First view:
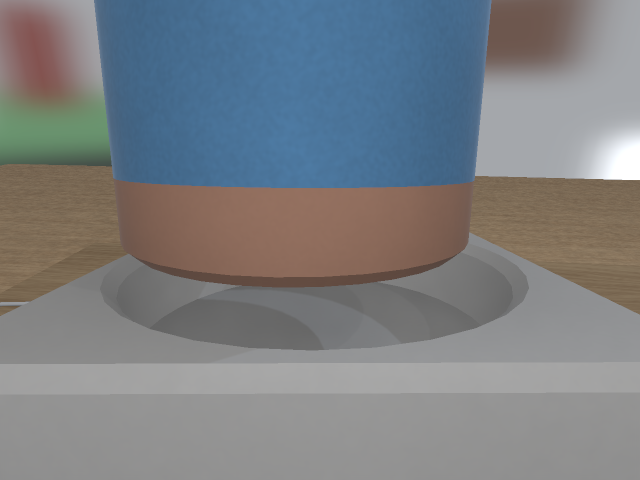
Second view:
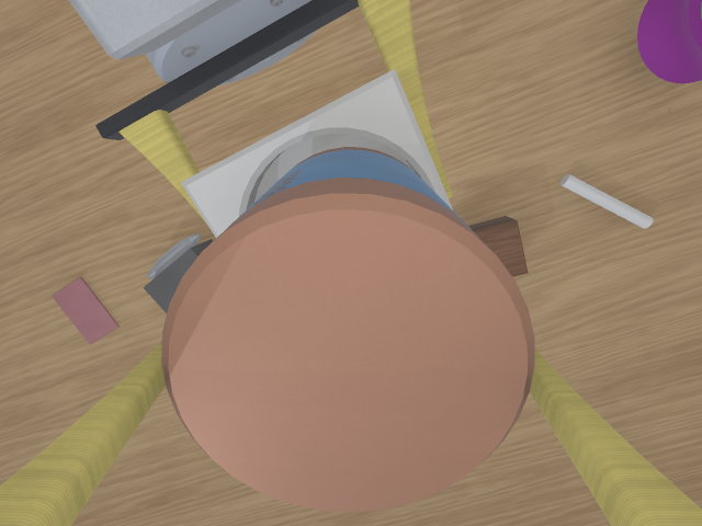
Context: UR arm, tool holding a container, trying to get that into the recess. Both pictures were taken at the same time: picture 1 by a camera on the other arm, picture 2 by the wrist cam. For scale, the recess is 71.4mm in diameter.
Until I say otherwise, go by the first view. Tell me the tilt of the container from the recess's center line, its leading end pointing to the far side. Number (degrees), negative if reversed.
0
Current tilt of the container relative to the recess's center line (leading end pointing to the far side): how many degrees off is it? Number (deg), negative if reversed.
0
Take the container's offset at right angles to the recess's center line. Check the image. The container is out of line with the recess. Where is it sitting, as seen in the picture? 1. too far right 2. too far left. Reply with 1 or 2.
2
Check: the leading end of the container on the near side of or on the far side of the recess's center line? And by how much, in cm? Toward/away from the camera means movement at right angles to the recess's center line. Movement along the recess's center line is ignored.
far side, 0.2 cm
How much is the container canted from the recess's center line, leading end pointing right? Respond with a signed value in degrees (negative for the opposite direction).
-1
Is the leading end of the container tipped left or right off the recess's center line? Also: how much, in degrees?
left, 1 deg
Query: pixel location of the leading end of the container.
(299, 237)
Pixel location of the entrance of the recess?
(316, 256)
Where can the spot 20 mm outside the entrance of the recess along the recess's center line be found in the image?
(316, 155)
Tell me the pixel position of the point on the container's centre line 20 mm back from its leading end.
(299, 137)
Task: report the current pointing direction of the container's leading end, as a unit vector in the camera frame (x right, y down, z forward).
[-0.01, 0.98, 0.21]
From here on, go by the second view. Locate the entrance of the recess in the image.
(340, 233)
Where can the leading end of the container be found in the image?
(351, 238)
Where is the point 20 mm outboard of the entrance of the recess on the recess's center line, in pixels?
(338, 251)
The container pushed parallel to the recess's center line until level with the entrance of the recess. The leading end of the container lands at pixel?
(351, 235)
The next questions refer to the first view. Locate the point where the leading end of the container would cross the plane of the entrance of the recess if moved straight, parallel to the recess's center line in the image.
(299, 254)
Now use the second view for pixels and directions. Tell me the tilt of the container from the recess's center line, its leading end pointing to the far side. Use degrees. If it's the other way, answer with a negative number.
0
